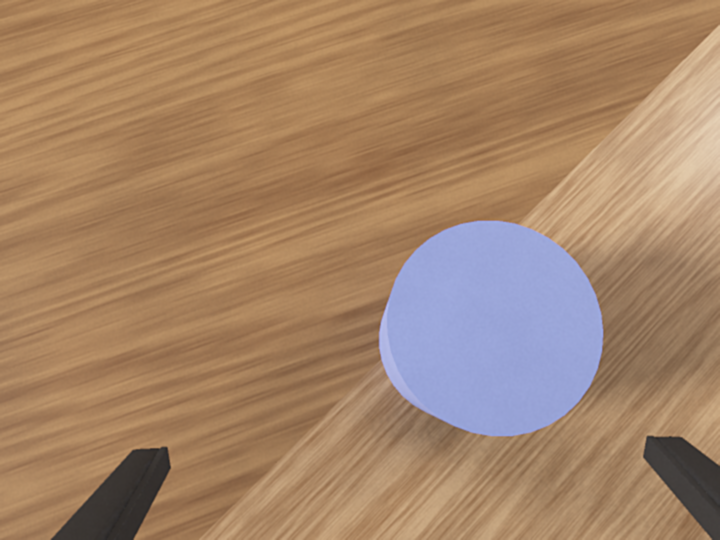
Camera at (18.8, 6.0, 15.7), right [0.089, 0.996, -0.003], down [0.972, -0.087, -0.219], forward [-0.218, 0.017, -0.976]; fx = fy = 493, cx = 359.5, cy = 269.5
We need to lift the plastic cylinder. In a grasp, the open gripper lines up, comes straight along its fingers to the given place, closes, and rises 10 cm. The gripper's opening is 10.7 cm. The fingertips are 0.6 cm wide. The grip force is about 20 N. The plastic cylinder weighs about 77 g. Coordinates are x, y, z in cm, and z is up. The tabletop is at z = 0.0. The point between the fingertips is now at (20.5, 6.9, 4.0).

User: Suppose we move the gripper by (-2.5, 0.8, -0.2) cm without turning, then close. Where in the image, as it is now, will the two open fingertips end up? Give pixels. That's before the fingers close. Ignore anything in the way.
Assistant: (205, 344) and (650, 334)

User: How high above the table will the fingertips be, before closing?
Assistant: 3.8 cm

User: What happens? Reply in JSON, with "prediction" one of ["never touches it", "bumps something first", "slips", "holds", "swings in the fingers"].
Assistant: {"prediction": "holds"}
